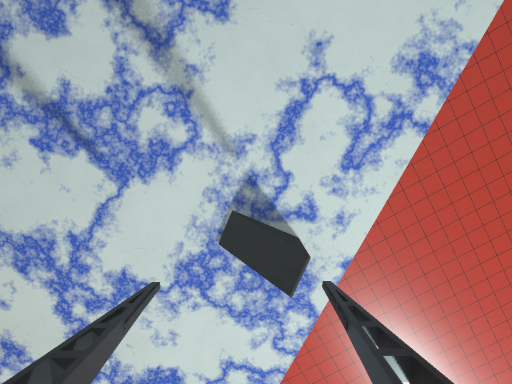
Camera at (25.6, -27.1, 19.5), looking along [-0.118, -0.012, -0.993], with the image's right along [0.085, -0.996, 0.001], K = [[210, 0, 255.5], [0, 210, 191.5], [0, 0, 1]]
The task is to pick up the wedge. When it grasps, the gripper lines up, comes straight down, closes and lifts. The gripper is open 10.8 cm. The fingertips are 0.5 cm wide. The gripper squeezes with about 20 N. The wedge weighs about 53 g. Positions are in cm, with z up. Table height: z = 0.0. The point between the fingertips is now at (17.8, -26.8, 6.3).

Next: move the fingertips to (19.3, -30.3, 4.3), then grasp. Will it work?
No.
